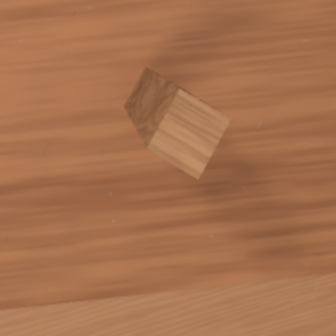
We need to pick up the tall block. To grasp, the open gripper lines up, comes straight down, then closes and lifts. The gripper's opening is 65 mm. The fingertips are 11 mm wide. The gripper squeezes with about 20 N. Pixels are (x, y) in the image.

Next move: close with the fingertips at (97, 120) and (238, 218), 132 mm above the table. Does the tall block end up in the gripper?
No
